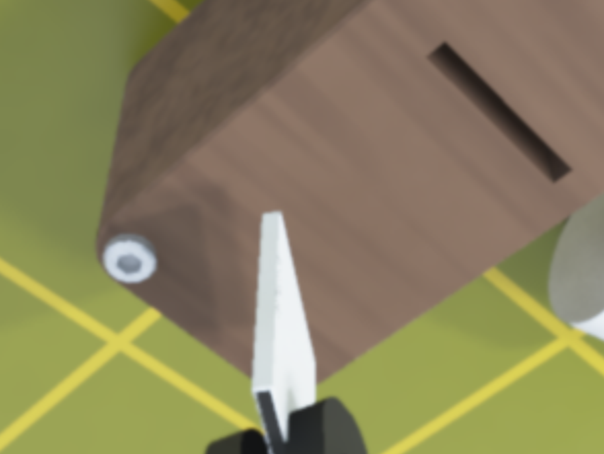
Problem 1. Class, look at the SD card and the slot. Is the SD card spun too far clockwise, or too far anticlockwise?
clockwise
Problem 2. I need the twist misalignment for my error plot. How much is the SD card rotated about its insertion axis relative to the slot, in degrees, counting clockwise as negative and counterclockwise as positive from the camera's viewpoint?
-34°
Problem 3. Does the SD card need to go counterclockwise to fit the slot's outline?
Yes
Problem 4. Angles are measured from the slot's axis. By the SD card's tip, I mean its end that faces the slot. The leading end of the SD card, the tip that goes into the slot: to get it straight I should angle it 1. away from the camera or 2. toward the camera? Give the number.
2
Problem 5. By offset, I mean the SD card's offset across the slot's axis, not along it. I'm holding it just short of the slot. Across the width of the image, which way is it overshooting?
To the left.
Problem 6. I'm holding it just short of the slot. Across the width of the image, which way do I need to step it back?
To the right.
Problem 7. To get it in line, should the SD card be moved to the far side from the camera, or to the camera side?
To the camera side, 17.3 mm.
